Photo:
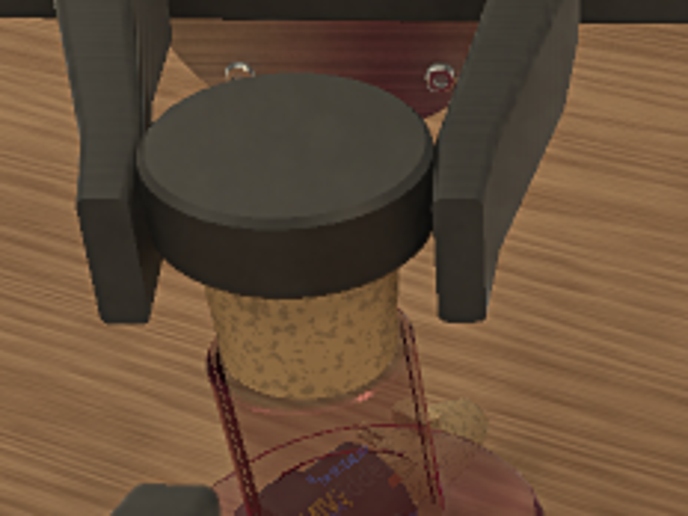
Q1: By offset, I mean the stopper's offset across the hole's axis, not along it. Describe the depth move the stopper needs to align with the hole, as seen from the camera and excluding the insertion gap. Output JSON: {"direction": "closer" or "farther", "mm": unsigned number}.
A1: {"direction": "farther", "mm": 3.0}
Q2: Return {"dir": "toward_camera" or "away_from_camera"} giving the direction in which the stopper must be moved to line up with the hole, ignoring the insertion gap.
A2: {"dir": "away_from_camera"}
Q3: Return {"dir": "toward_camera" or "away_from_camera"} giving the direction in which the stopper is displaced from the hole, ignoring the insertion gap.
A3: {"dir": "toward_camera"}
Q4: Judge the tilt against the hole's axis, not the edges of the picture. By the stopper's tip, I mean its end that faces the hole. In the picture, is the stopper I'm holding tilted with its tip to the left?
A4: Yes
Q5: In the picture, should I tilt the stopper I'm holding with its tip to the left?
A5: No
